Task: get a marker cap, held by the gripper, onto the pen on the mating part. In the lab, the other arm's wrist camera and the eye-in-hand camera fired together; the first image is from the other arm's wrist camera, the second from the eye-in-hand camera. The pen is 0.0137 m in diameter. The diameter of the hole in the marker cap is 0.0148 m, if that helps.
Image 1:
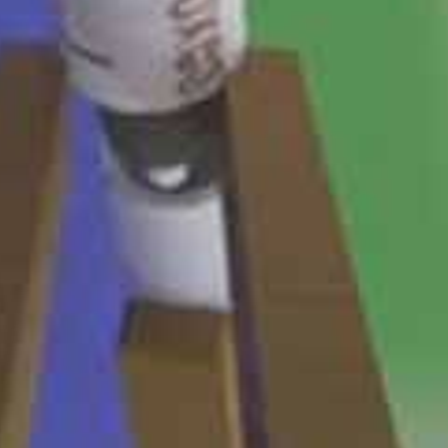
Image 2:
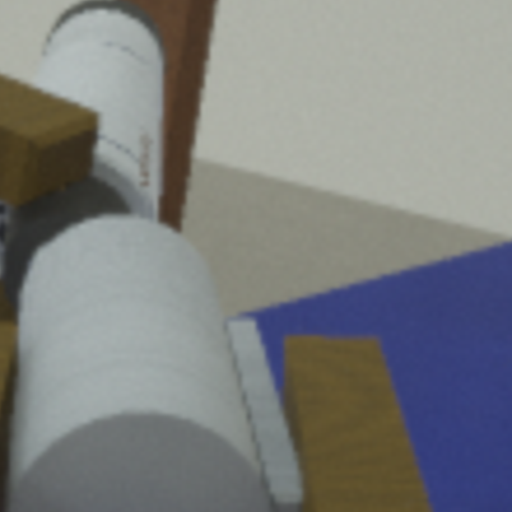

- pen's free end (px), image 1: (166, 169)
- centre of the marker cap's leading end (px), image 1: (177, 136)
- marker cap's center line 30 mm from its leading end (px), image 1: (196, 271)
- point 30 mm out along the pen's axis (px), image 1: (184, 318)
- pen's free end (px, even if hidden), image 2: (58, 302)
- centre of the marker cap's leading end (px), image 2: (119, 310)
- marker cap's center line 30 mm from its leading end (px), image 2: (131, 444)
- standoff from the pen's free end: 1.8 mm
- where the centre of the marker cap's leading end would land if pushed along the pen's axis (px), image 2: (119, 303)
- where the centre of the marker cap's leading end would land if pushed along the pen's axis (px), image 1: (176, 126)
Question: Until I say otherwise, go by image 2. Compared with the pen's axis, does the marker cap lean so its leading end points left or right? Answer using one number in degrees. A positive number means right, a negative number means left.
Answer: -3
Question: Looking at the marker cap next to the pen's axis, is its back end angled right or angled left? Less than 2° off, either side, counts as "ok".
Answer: right
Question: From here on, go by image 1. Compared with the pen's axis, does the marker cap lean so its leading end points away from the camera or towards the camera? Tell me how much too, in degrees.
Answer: towards, 3°
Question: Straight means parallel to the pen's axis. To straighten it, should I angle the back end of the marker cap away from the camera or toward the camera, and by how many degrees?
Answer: Toward the camera, 3 degrees
